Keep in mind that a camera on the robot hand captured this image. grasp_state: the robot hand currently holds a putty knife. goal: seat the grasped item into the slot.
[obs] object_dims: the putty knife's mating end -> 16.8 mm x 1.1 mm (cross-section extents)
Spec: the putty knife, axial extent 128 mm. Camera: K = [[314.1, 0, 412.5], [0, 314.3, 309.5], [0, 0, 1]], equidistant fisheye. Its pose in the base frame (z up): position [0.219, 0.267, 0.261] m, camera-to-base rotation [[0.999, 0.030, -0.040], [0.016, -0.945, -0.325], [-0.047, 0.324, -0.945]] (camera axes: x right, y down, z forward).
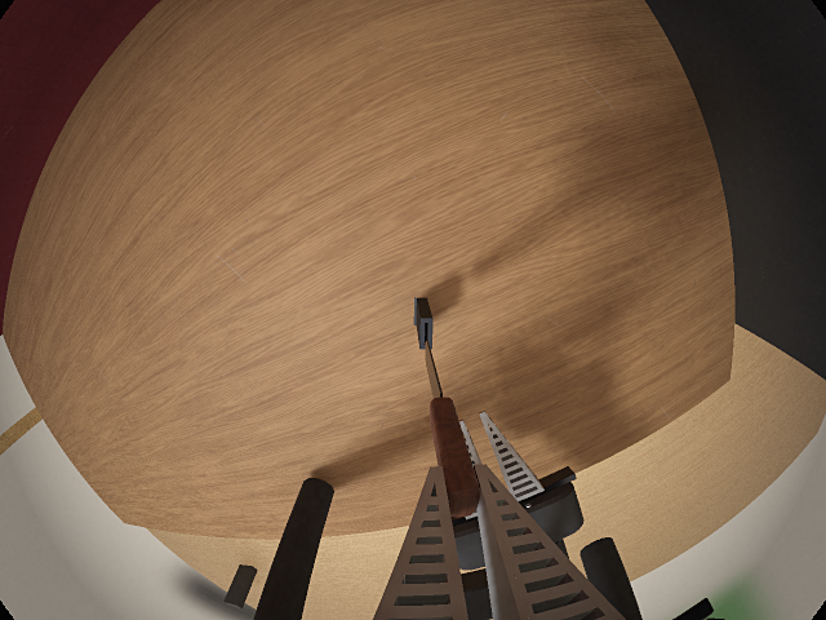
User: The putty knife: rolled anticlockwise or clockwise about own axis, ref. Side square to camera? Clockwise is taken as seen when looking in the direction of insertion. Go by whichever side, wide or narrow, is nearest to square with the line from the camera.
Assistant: clockwise
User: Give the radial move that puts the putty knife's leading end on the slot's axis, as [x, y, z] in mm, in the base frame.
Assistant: [2.2, 0.1, -0.2]
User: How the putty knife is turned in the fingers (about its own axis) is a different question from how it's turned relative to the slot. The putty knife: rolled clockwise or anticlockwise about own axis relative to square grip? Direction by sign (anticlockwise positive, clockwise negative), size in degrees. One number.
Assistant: 0.0
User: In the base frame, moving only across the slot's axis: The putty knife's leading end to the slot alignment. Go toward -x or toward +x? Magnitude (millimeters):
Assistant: 2.2 mm +x
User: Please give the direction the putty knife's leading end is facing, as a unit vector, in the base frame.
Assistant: [-0.11, -0.01, -0.99]
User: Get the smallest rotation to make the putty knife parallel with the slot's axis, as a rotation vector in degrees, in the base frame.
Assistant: [1, -1, 0]
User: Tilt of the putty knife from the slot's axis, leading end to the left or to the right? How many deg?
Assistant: 1.4 degrees left
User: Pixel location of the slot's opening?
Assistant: [426, 334]
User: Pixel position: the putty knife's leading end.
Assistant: [425, 346]
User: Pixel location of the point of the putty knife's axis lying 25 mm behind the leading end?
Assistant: [429, 364]
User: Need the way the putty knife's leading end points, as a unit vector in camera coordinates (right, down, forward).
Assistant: [-0.07, -0.32, 0.95]
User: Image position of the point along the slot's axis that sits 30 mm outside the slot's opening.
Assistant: [430, 352]
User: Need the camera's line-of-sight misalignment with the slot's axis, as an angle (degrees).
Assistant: 24.0
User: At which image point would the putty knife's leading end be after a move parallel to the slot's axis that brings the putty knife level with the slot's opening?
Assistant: [423, 334]
